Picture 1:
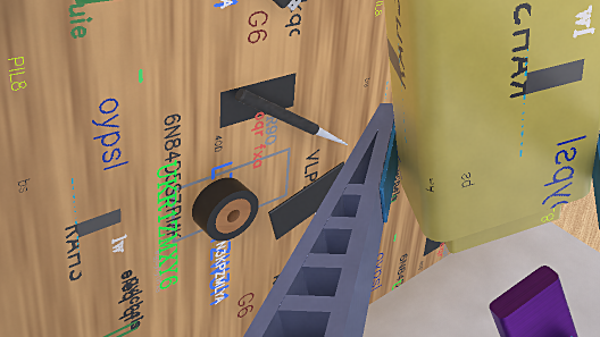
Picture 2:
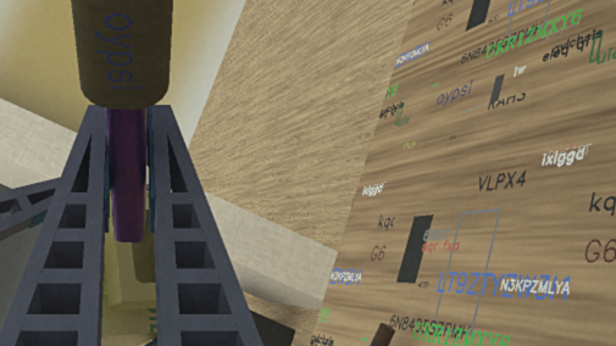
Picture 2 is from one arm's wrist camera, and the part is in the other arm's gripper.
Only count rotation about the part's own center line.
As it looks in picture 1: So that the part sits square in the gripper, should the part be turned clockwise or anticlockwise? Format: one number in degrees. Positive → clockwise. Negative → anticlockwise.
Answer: 24.7

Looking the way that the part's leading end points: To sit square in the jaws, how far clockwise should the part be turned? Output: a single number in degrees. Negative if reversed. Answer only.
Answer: 24.7

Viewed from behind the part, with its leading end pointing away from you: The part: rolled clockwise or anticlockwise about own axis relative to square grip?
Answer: anticlockwise

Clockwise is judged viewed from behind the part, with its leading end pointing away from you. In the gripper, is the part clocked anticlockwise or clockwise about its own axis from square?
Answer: anticlockwise
